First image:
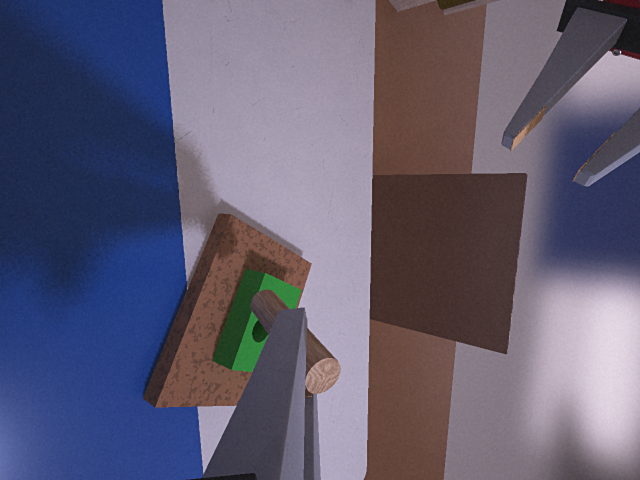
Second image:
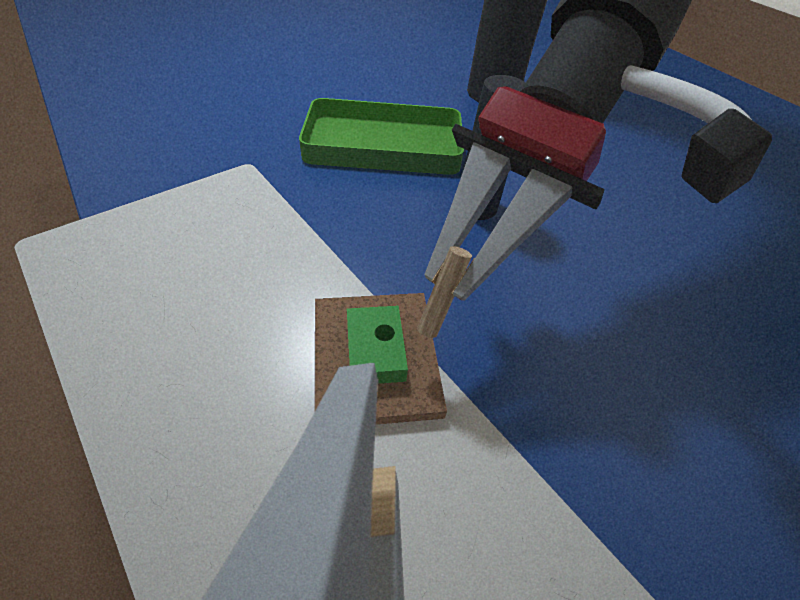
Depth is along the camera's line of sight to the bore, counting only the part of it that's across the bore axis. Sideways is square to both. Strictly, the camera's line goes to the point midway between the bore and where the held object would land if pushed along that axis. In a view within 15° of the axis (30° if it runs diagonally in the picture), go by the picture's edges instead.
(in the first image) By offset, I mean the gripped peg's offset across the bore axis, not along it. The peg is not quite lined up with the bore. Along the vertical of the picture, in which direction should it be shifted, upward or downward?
Downward

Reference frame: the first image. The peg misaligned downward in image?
No

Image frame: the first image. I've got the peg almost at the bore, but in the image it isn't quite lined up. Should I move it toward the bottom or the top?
bottom

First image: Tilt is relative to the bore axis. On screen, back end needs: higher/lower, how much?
Higher, 19°

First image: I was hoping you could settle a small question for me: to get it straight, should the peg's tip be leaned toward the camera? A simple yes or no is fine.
Yes

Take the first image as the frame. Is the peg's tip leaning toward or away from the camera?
It's leaning away from the camera.

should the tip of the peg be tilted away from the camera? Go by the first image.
no

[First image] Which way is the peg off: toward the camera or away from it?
Toward the camera, 29 mm.

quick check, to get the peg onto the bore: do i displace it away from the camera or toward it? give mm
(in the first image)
away from the camera, 29 mm

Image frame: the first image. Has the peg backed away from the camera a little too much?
No
